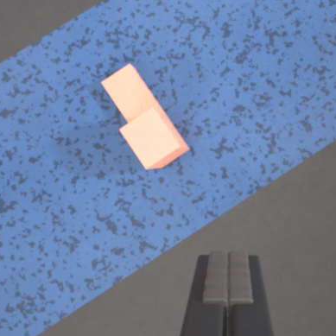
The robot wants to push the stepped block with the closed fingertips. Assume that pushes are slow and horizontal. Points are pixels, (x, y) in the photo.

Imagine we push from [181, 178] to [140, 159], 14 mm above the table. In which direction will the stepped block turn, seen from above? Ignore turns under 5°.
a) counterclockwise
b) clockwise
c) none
b
